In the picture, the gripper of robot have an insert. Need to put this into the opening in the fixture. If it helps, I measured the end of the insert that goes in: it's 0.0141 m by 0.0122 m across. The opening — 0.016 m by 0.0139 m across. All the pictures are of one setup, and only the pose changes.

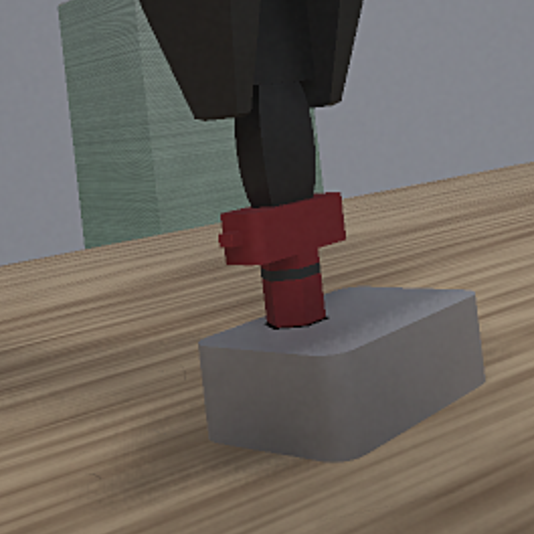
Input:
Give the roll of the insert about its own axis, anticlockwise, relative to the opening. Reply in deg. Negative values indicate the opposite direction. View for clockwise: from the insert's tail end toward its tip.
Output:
0.0
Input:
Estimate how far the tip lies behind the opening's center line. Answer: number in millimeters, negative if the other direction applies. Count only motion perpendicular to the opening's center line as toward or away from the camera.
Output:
0
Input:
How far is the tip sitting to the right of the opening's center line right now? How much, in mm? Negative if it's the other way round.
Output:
0
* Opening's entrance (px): x=296, y=320
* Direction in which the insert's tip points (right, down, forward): [0.12, 0.99, -0.02]

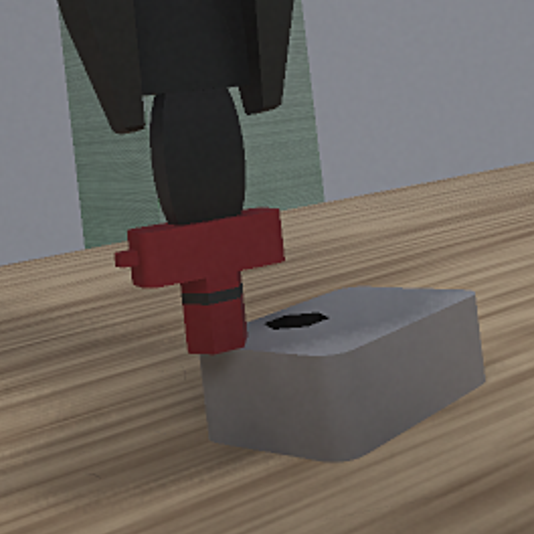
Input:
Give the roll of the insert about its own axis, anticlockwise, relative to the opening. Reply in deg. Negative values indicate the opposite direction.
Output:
-21.2
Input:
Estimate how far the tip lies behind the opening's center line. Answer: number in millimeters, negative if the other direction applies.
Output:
-15
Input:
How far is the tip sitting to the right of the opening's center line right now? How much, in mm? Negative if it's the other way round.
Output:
-18
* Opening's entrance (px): x=296, y=320
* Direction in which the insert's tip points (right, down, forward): [0.11, 0.99, -0.01]

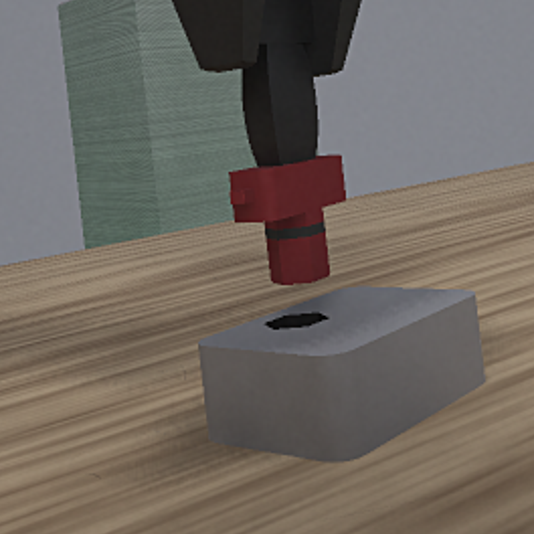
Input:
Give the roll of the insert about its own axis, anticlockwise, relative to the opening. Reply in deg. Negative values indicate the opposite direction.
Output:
5.7
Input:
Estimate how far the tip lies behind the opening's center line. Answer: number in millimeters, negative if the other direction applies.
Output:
2
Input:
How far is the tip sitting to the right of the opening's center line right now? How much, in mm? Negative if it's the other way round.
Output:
2
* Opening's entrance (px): x=296, y=320
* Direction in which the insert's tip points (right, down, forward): [0.12, 0.99, -0.02]

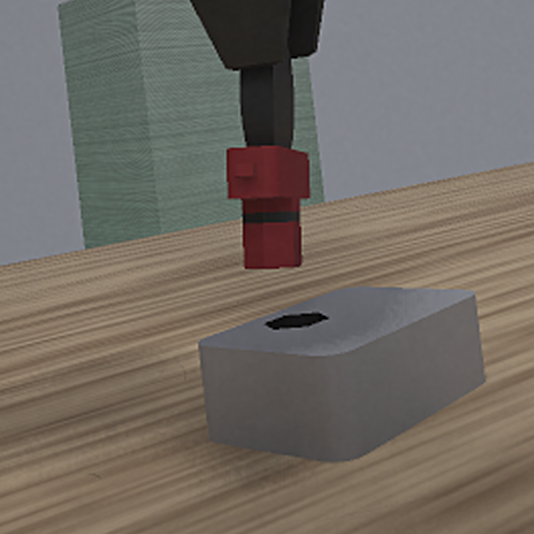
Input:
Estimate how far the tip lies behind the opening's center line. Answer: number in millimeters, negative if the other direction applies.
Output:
3
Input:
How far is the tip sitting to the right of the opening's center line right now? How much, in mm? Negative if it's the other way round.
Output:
-4
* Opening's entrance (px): x=296, y=320
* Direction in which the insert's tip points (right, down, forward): [0.04, 0.99, -0.14]

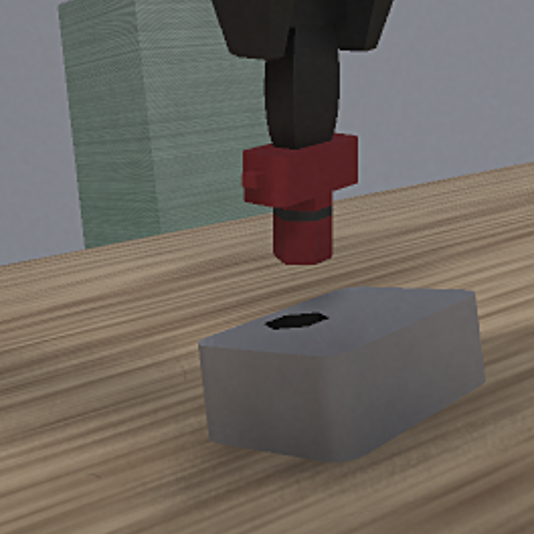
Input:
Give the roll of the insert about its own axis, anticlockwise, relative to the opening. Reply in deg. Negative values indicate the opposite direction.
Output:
3.1
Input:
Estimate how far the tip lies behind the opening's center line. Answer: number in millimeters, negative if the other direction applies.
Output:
4
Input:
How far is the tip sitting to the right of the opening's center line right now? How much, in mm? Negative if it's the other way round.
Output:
3
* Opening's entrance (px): x=296, y=320
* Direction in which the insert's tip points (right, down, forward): [-0.01, 0.99, 0.13]

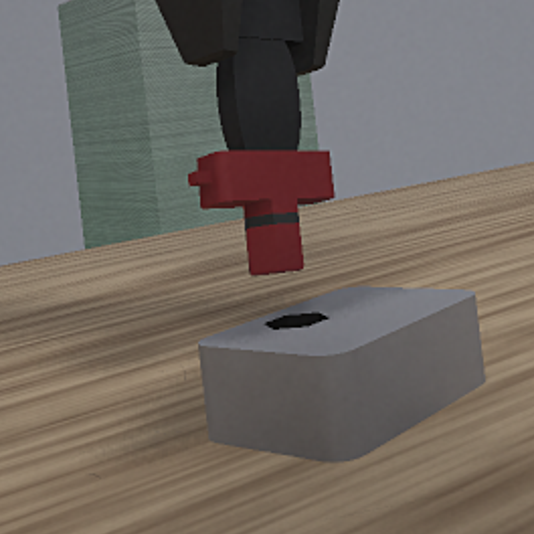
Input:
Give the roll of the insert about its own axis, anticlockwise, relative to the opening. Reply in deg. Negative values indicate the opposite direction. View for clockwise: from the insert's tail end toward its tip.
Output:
-12.8
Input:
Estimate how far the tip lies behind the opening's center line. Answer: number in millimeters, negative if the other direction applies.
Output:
-2
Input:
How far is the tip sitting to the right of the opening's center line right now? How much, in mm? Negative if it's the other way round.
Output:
-3
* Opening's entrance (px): x=296, y=320
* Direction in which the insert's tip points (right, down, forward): [0.12, 0.97, -0.22]

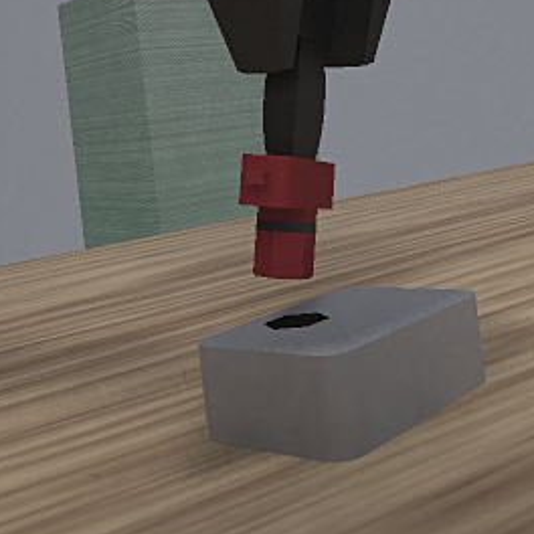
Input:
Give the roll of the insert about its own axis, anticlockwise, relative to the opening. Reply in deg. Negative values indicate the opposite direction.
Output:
18.8
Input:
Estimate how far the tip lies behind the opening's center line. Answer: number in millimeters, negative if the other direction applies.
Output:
0
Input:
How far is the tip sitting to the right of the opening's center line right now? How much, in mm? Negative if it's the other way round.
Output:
-2
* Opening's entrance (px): x=296, y=320
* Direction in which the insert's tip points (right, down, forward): [-0.06, 0.99, -0.12]

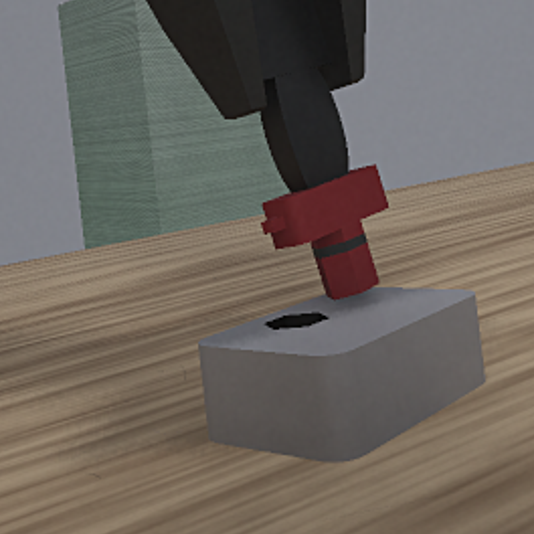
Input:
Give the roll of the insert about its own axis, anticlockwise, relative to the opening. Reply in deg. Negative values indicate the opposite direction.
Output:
-6.8
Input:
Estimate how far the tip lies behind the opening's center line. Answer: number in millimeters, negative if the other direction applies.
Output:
12
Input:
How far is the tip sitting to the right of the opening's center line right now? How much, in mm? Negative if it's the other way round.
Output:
14
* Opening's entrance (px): x=296, y=320
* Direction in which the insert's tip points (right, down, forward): [0.29, 0.96, -0.02]
